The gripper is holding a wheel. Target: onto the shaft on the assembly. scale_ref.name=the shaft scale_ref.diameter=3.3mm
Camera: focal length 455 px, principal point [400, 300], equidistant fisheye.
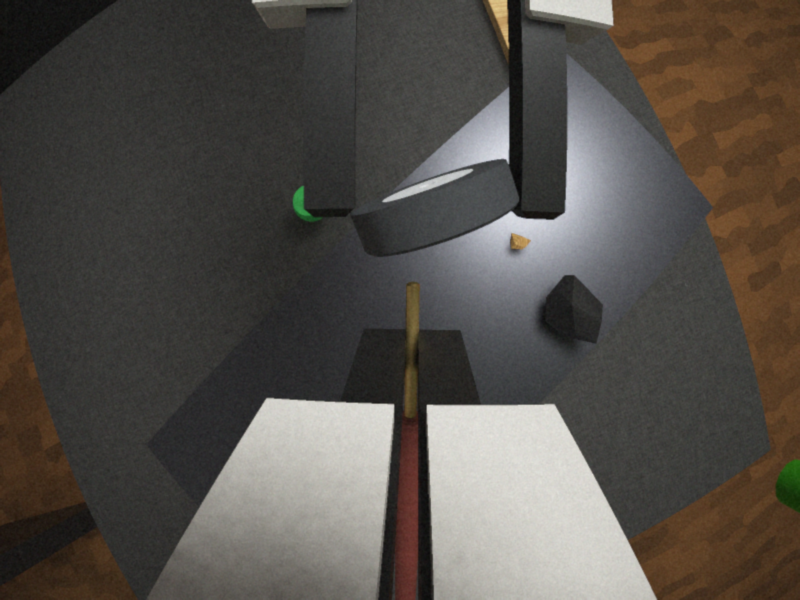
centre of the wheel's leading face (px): [442, 225]
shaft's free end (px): [413, 282]
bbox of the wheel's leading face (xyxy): [366, 198, 519, 258]
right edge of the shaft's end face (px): [418, 283]
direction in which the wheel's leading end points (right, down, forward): [0.35, 0.89, 0.30]
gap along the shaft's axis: 14.3 mm
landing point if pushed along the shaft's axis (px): [440, 286]

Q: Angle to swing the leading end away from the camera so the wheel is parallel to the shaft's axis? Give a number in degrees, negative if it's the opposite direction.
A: -2.8

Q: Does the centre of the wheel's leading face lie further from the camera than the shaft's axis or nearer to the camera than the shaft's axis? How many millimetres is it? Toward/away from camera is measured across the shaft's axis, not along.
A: nearer, 2.7 mm

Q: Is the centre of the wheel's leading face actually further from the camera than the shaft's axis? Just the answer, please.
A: no

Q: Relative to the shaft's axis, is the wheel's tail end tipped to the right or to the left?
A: left

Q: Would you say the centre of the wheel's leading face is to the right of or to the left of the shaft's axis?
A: right

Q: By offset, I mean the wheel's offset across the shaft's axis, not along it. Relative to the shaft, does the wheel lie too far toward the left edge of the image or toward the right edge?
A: It lies too far toward the right edge.
